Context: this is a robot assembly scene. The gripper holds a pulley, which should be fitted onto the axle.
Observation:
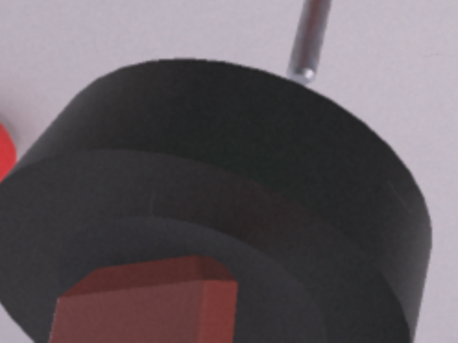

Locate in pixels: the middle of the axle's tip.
(299, 80)

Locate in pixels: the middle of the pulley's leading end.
(243, 204)

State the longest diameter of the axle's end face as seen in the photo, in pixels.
20 px

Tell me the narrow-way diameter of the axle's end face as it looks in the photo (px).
11 px

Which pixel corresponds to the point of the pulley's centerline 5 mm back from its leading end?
(222, 248)

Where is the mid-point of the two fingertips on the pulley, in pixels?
(260, 272)

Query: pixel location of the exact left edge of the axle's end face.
(290, 78)

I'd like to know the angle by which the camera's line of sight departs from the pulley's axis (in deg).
56 degrees

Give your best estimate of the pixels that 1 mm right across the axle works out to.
8.2

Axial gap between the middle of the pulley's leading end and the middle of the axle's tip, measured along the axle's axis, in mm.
17.2 mm

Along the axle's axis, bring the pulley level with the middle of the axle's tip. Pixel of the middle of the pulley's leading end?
(280, 61)

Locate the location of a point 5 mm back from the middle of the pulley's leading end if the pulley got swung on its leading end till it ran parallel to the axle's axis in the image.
(229, 256)

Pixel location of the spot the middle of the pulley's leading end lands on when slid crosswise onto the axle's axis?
(267, 221)

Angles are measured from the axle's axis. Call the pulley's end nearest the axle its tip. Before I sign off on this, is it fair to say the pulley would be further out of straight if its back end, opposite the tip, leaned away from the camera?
No

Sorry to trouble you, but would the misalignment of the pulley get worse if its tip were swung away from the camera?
Yes

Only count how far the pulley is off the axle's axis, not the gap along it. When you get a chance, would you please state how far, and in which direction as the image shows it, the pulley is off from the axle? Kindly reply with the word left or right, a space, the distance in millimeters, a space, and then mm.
left 2.8 mm

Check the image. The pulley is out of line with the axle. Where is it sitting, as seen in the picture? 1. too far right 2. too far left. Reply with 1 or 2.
2

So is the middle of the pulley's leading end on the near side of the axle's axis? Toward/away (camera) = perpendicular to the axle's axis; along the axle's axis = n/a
yes

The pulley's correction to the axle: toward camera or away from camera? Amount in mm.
Away from camera, 3.3 mm.

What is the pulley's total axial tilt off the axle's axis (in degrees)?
16 degrees
